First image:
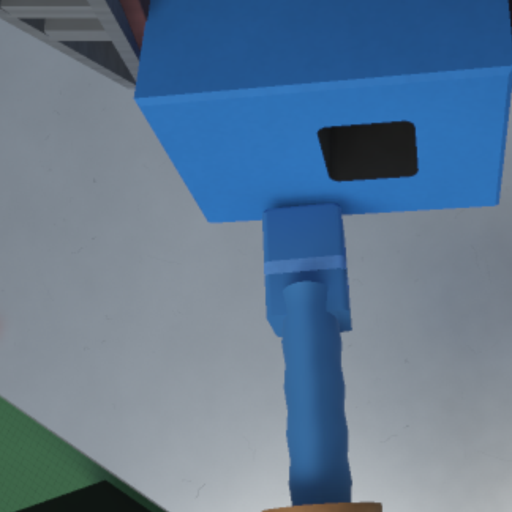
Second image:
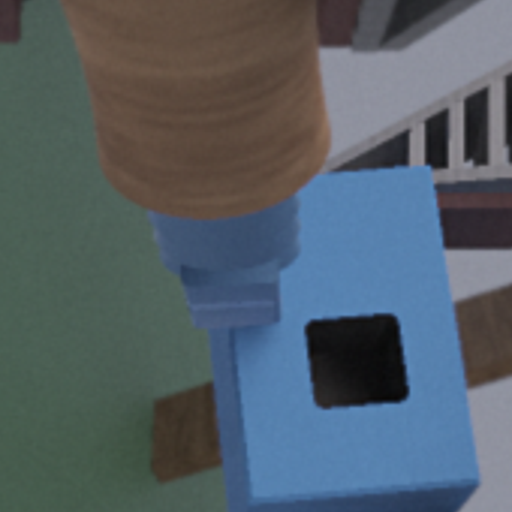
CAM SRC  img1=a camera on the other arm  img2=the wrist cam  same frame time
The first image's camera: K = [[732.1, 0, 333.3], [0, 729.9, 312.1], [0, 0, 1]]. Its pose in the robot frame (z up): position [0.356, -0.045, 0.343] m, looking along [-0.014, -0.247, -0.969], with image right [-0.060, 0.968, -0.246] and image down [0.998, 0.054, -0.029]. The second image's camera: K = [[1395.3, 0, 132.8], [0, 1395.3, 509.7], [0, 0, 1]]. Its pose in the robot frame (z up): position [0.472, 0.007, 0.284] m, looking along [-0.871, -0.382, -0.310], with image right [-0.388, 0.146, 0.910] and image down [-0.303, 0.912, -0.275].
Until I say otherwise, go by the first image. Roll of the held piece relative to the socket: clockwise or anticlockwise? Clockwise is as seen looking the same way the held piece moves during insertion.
Clockwise
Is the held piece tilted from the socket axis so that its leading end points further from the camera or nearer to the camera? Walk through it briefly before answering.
If it were straight, the held piece would be seen about 60° from end-on
It's seen about 66° from end-on
Its tail end leans 66 - 60 = 6° further from the camera, so its leading end points nearer to the camera
So: Nearer
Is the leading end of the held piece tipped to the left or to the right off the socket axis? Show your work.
Leading end at [304, 221]
30 mm back along its center line: [319, 461]
If it were straight, that would be at [295, 457]
The difference has a component of 23.1 px to the right
At about 8.91 px/mm, that's 23.1 / 8.91 = 2.6 mm
Its tail end leans asin(2.6 / 30) = 5° that way, so its leading end points to the left
So: Left
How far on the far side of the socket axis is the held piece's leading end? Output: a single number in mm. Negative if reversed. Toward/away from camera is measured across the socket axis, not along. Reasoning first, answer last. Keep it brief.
The first image: leading end at [304, 221], socket at [369, 153]
The second image: leading end at [235, 285], socket at [356, 360]
Let g be the gap along the axis, d the offset away from the first image's camera, and s the offset to the right in the first image
s ≈ -7.5 mm
In the first image it looks 8.3 mm out along the axis: 0.81 g + 0.58 d + 0.03 s = 8.3
In the second image it looks -15.1 mm across the axis (right is positive): -0.95 d + 0.31 s = -15.1
Solving: g = 0.9 mm, d = 13.4 mm
So: 13.4
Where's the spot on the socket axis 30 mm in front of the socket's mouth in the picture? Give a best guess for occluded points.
[370, 418]
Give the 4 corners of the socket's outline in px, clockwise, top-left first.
[315, 127], [414, 119], [418, 176], [330, 182]
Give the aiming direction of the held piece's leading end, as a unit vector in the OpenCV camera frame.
[-0.07, -0.95, 0.29]
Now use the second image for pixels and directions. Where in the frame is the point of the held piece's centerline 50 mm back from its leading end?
[199, 54]
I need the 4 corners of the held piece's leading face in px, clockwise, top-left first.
[192, 248], [276, 242], [279, 323], [194, 328]
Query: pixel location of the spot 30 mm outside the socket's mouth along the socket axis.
[405, 234]
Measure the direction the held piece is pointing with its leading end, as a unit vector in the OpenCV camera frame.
[0.12, 0.18, 0.98]
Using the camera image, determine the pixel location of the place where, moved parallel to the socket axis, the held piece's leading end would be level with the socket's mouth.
[235, 289]
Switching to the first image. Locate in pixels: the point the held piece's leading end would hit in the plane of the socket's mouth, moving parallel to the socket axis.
[304, 214]
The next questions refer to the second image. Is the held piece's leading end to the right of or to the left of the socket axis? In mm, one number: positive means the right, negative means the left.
-14.6
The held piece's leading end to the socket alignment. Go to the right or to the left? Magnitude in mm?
Right, 14.6 mm
